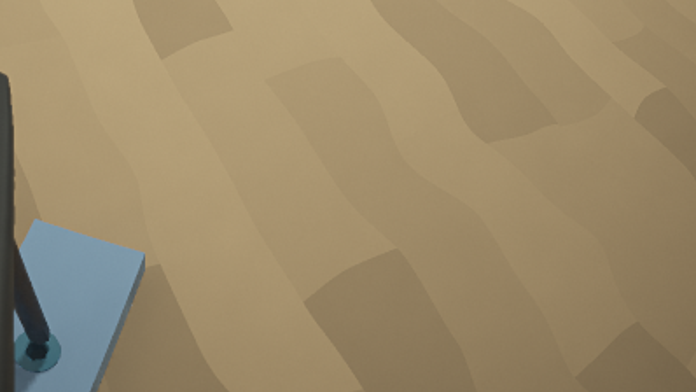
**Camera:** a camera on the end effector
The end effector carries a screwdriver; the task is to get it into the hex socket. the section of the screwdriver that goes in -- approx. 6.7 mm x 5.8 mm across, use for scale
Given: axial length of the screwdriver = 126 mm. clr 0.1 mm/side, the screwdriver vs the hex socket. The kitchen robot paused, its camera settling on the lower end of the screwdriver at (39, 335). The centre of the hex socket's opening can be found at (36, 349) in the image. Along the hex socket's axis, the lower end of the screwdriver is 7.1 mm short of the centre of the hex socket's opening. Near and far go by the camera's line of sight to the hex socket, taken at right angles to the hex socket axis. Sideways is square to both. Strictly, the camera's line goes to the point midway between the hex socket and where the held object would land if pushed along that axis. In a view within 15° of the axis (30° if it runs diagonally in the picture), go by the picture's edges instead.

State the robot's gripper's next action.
Tilt the screwdriver's tail end 2 degrees towards the camera, pivoting on its tip. Turn it 17 degrees clockwise, as seen from its tail end. Move the screwdriver 2 mm left and 1 mm towards the camera. Then guide it straight in.
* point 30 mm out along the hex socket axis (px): (22, 313)
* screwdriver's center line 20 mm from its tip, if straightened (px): (30, 309)
